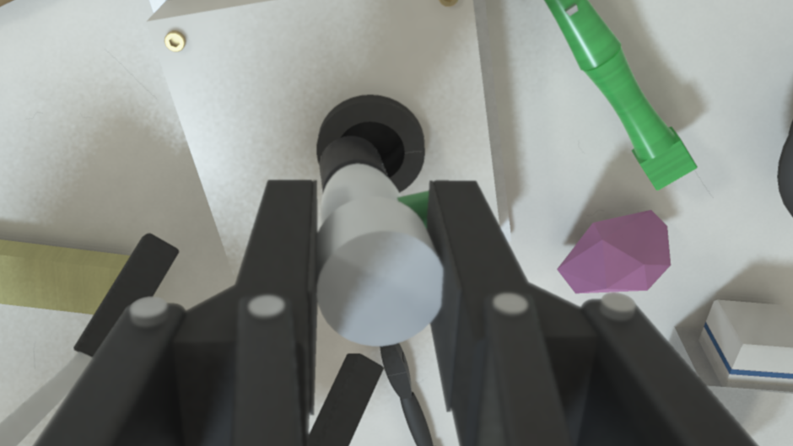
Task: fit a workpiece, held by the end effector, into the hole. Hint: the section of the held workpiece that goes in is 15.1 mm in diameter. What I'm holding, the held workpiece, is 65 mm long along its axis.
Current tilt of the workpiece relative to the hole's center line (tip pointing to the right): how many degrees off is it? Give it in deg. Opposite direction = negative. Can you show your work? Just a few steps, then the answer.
Tip at (350, 165)
50 mm back along its center line: (372, 251)
If it were straight, that would be at (336, 287)
The difference has a component of 32.0 px to the right
At about 5.39 px/mm, that's 32.0 / 5.39 = 5.9 mm
Its tail end leans asin(5.9 / 50) = 7° that way, so its tip points to the left
Final answer: -7
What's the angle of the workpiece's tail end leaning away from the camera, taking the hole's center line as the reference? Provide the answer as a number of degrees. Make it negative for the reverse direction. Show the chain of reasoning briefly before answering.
If it were straight, the workpiece would be seen about 28° from end-on
It's seen about 19° from end-on
Its tail end leans 28 - 19 = 9° nearer to the camera, so its tip points further from the camera
Final answer: -9
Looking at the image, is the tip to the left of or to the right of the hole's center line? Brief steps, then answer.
Tip at (350, 165), hole at (370, 152)
Gap along the axis ≈ 7.5 mm
Pushed straight in, it lands at (351, 151)
Its miss has a component of 19.1 px to the left
Scale that way ≈ 3.98 px/mm
Offset = 19.1 / 3.98 = 4.8 mm
Final answer: Left
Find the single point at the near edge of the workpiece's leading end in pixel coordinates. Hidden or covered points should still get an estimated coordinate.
(351, 136)
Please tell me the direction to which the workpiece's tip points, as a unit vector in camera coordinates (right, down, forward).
[-0.15, -0.38, 0.91]
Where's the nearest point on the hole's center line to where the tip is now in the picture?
(369, 166)
